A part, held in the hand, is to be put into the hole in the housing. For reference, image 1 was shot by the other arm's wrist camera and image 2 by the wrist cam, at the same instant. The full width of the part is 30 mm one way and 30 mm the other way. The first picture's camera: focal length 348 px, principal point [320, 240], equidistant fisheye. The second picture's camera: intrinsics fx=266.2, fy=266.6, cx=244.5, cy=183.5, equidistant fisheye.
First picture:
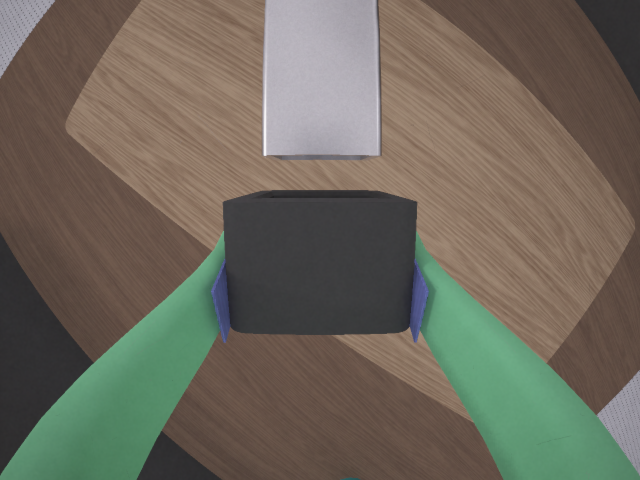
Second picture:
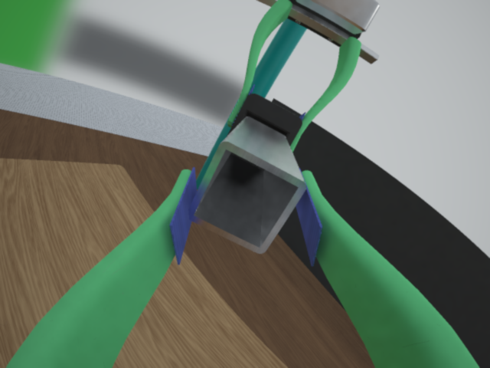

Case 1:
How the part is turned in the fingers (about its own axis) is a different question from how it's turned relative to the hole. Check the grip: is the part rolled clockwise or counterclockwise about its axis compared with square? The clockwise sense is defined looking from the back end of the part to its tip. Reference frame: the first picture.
Clockwise

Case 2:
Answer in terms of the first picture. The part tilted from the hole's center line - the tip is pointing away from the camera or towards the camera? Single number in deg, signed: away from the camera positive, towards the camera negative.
0

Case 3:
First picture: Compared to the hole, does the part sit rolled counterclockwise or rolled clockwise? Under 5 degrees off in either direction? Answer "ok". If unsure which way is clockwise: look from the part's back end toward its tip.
ok
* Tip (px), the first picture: [321, 157]
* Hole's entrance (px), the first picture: [321, 194]
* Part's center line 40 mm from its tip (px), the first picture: [321, 27]
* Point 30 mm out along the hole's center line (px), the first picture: [321, 90]
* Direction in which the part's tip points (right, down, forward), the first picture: [0.00, 0.98, 0.18]
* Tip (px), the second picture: [256, 146]
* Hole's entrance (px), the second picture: [257, 142]
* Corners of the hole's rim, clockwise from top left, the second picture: [247, 111], [287, 133], [266, 171], [227, 151]
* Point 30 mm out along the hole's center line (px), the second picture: [255, 151]
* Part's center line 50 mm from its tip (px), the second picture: [251, 165]
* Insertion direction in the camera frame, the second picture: [0.08, -0.33, 0.94]
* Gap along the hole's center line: 0.0103 m
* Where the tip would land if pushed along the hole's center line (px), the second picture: [256, 143]
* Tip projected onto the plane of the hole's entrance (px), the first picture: [321, 193]
